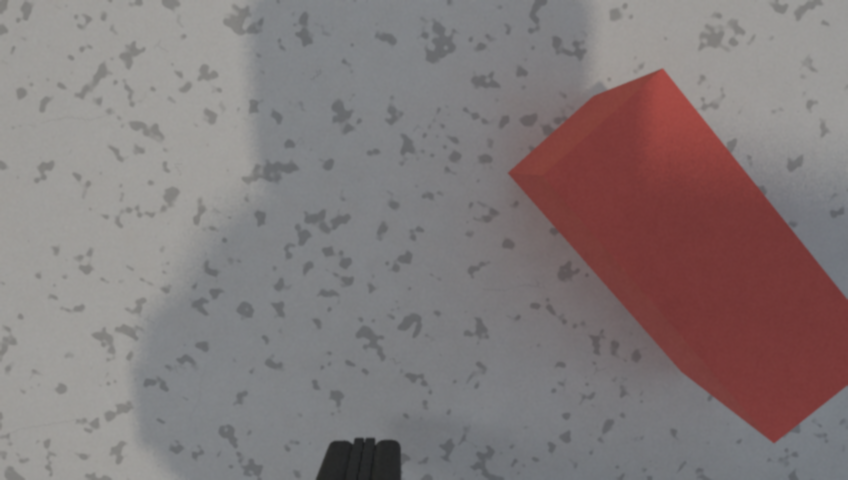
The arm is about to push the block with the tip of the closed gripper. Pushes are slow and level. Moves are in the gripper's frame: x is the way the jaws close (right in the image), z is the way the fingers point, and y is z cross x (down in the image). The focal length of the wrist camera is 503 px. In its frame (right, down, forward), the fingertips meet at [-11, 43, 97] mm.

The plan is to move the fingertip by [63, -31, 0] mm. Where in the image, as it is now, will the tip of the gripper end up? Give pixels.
[703, 301]

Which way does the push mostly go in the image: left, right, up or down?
right

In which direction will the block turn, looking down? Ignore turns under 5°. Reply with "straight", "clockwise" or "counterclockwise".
counterclockwise
